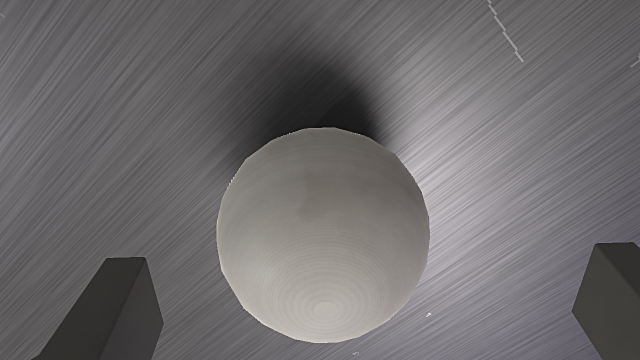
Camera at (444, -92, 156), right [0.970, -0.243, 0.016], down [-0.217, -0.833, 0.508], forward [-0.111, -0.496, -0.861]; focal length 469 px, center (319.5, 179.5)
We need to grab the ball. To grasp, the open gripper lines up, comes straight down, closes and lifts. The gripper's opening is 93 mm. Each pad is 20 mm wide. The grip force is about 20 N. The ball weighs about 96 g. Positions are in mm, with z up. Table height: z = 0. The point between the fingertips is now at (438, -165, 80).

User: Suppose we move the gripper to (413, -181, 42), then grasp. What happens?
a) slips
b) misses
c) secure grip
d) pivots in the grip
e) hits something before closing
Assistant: c
